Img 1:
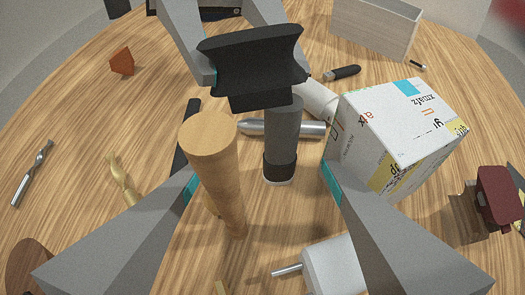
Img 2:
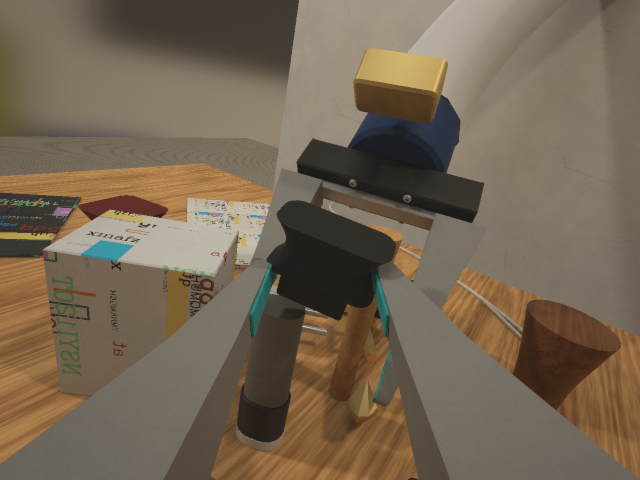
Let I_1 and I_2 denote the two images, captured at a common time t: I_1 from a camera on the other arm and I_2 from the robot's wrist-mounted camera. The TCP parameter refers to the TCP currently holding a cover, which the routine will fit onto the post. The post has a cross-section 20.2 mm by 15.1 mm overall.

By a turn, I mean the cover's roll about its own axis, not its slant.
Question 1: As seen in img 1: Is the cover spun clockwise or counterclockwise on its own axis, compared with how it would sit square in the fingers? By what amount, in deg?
17° clockwise

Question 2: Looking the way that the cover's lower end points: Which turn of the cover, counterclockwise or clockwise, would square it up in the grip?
Counterclockwise

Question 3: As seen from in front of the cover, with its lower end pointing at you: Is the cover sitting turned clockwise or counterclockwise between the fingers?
Counterclockwise
